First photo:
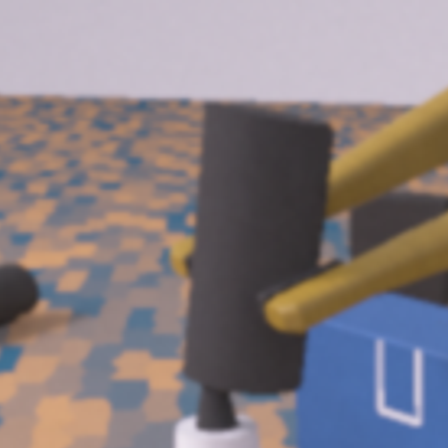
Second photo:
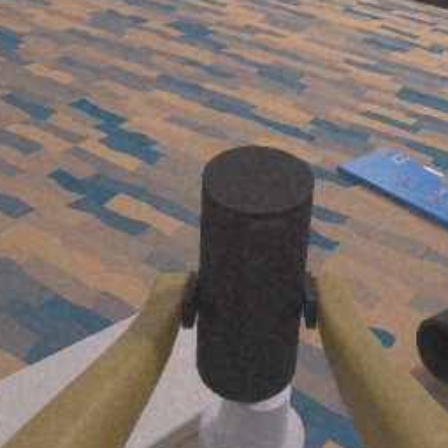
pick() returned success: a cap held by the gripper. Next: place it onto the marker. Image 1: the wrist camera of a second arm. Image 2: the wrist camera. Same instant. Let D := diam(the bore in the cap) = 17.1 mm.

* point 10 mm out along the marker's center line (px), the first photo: (211, 331)
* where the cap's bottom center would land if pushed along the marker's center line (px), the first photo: (243, 387)
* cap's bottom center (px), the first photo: (242, 379)
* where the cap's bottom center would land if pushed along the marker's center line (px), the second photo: (245, 368)
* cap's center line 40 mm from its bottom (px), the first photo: (265, 148)
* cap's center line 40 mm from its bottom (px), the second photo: (256, 203)
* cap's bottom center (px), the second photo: (246, 361)
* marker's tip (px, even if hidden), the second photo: (261, 357)
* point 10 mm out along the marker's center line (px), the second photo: (267, 317)
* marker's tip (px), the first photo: (214, 387)
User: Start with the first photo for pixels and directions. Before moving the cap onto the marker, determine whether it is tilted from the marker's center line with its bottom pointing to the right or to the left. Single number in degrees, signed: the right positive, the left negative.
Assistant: -8
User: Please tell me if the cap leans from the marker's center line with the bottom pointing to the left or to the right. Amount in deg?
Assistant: left, 8°
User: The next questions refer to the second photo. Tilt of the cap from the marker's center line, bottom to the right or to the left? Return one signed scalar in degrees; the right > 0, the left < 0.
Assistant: +2
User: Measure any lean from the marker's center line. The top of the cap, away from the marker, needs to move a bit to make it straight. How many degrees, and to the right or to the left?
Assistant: 2° to the right
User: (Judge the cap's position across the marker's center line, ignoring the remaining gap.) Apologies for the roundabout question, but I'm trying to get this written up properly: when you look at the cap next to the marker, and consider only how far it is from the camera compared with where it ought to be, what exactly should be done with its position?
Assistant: Move it farther from the camera
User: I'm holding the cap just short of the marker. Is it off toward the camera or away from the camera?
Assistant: It's off toward the camera.
